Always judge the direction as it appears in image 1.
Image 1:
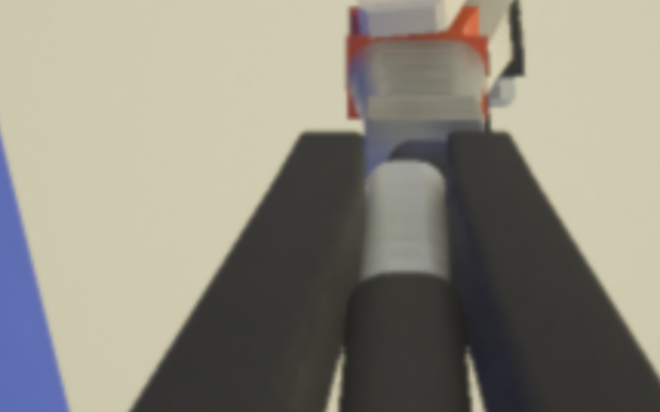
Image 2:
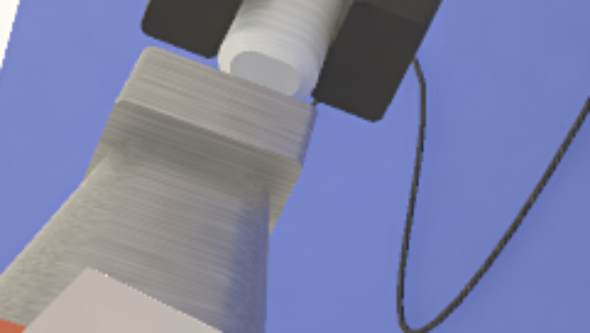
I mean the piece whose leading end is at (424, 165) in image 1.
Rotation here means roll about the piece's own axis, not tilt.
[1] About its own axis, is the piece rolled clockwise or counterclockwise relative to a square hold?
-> clockwise
